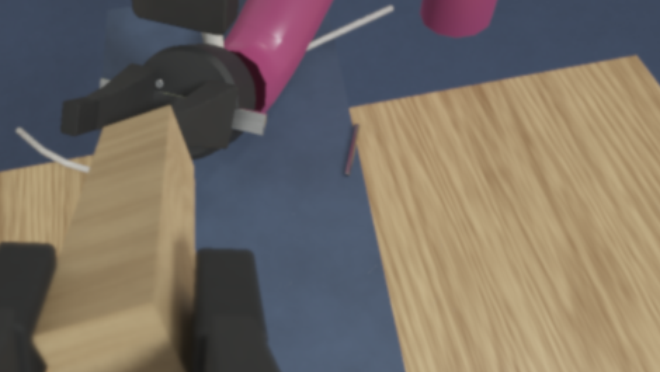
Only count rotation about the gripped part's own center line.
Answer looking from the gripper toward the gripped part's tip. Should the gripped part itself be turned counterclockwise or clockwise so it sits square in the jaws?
Clockwise

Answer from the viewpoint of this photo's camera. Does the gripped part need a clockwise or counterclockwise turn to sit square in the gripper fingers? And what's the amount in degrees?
Clockwise, 21 degrees
